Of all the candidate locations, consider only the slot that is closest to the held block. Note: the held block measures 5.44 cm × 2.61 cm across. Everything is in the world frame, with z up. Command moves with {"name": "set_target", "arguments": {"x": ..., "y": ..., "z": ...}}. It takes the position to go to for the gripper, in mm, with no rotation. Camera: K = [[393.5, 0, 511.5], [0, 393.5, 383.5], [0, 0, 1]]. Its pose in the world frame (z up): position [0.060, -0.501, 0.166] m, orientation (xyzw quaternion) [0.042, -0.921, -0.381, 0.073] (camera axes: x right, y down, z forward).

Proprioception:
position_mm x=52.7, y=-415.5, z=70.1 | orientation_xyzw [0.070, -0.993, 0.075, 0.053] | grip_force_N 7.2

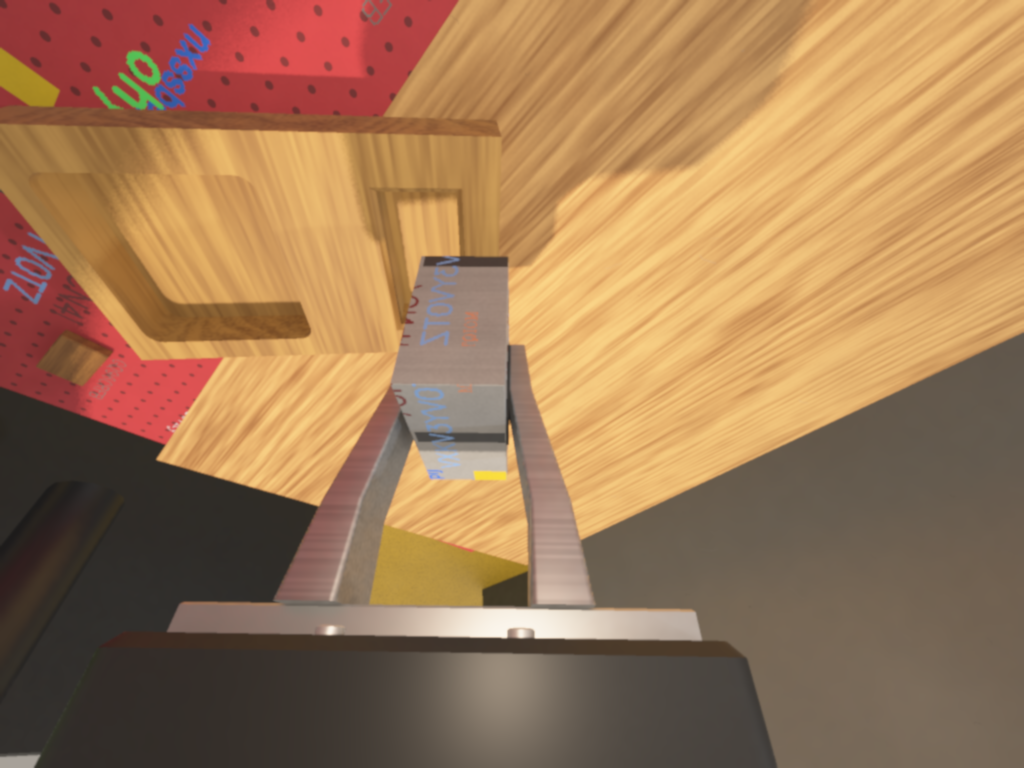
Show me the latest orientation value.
[0.070, -0.993, 0.075, 0.053]

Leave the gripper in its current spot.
{"name": "set_target", "arguments": {"x": 52.7, "y": -415.5, "z": 70.1}}
